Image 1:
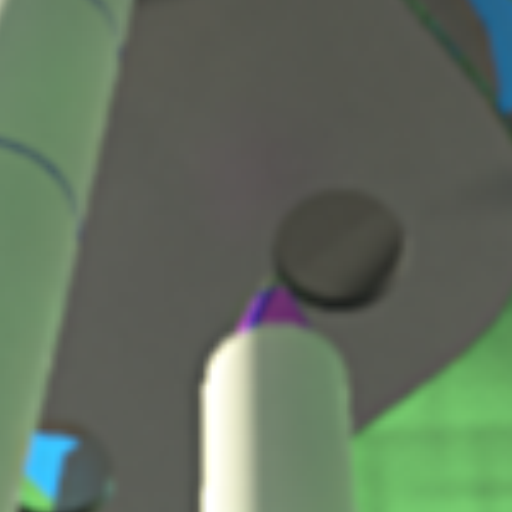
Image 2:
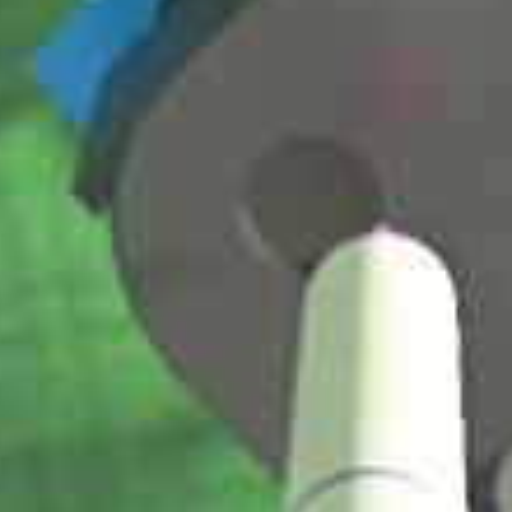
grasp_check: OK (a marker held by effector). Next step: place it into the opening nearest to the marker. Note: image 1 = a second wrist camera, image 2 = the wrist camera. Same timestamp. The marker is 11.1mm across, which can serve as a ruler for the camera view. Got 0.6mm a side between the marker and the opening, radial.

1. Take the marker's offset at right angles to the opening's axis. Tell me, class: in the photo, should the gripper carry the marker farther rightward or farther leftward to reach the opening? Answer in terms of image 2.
It should carry it farther leftward.

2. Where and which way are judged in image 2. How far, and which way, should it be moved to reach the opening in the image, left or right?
6 mm left

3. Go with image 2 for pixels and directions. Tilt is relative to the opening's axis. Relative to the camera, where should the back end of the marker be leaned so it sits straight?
Away from the camera

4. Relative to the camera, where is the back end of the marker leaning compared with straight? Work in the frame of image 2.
Toward the camera

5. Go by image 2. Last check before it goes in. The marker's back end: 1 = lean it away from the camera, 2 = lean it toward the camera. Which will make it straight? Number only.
1
